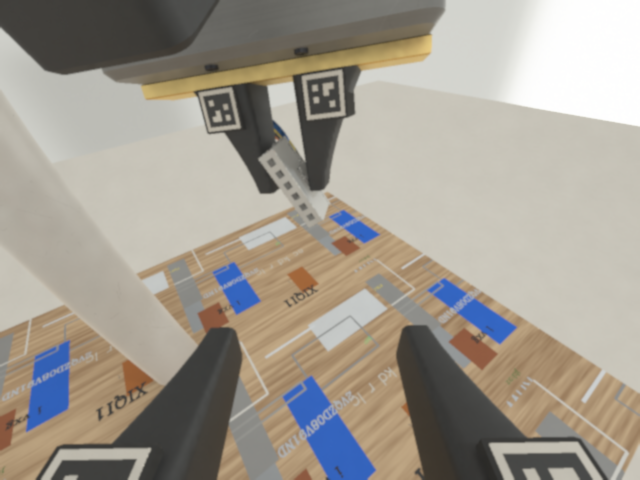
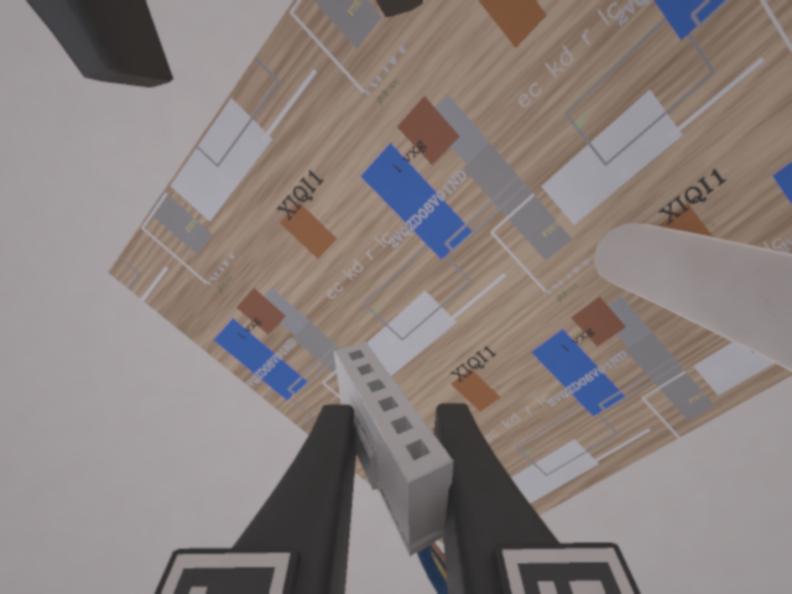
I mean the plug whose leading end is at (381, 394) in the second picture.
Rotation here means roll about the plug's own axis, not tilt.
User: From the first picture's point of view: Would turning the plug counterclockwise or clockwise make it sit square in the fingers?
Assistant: clockwise
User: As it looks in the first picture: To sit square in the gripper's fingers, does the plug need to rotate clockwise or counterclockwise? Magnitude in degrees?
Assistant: 26 degrees clockwise
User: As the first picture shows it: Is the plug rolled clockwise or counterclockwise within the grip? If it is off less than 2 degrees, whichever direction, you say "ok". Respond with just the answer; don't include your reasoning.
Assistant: counterclockwise
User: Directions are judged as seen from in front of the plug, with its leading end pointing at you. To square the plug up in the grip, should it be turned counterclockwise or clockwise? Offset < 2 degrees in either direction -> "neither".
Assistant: clockwise
